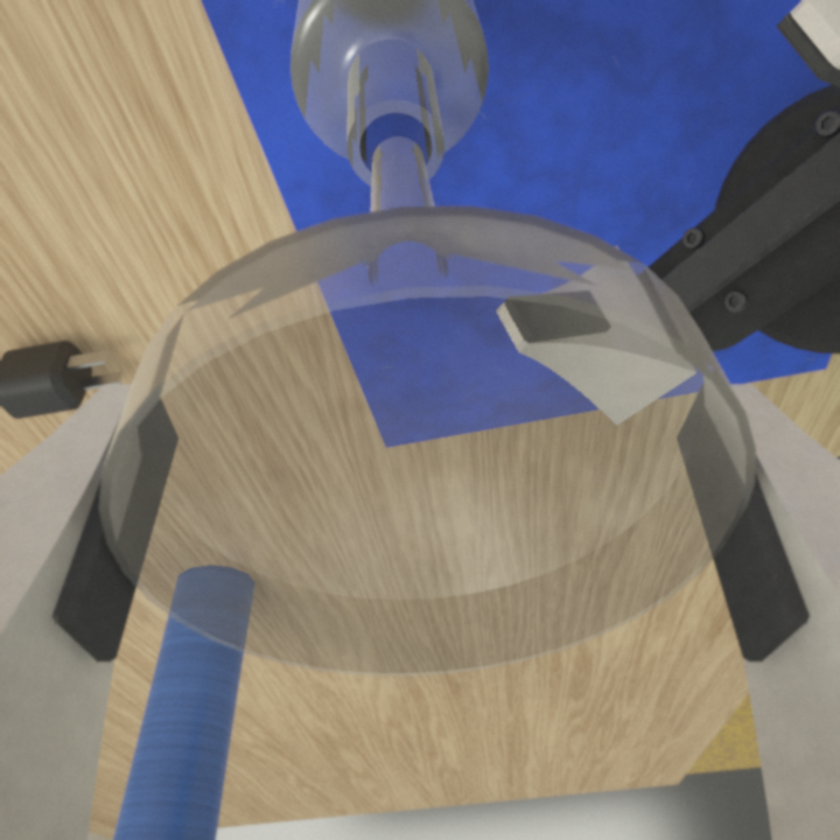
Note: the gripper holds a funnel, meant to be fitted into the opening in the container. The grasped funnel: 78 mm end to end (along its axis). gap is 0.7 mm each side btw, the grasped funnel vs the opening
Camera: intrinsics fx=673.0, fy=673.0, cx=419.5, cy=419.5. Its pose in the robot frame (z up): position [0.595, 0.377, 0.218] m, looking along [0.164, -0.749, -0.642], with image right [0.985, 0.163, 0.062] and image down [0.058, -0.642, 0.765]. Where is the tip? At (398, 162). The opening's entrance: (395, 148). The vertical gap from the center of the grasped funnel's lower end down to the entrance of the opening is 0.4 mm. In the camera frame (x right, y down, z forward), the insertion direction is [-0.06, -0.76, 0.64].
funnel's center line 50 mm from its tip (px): (415, 348)
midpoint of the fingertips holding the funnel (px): (428, 409)
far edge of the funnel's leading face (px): (400, 186)
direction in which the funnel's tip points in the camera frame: [-0.06, -0.72, 0.69]
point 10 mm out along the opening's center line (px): (398, 179)
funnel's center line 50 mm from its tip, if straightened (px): (414, 368)
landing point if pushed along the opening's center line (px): (398, 160)

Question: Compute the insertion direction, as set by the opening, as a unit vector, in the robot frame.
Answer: [0.00, 0.00, -1.00]

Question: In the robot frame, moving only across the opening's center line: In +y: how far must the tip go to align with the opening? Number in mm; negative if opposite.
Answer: 2.2

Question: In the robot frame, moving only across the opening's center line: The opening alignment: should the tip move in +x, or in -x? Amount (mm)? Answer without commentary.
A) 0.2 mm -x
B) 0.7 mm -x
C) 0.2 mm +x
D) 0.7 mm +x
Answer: B

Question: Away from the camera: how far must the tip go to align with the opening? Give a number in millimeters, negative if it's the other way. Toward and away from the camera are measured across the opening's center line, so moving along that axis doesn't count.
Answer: -2.3

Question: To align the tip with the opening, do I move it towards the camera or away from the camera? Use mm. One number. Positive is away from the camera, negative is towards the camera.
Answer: -2.3

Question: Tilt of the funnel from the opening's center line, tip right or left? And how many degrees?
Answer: 0°

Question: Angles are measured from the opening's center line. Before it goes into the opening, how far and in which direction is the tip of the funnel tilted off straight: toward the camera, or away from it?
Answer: 4° away from the camera
